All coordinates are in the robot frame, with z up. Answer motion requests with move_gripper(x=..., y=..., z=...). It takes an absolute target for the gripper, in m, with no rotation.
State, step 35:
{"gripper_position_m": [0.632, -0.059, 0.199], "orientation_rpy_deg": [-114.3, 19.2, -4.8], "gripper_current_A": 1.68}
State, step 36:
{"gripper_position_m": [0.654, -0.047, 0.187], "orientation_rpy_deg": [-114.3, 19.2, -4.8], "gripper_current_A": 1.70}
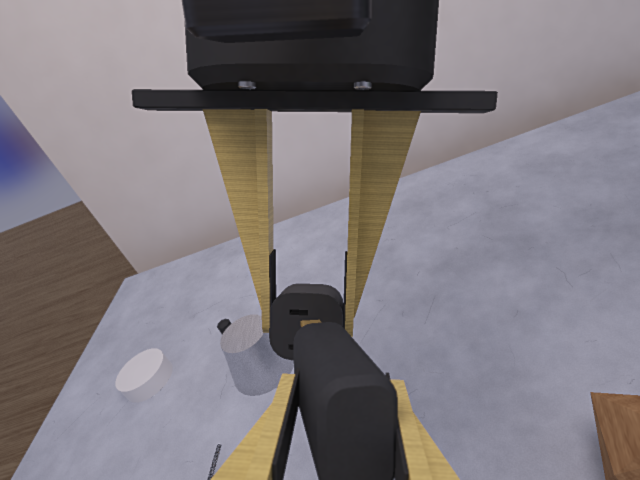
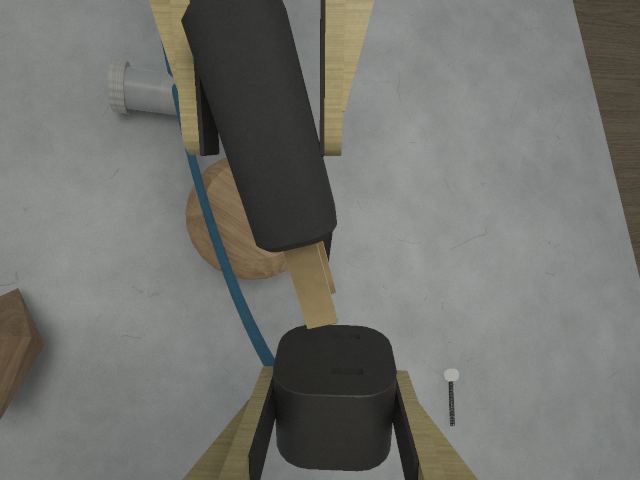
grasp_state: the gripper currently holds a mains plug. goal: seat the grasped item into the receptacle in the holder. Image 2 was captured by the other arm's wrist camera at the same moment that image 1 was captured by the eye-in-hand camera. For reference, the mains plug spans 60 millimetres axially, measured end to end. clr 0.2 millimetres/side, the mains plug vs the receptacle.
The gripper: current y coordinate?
-0.047 m
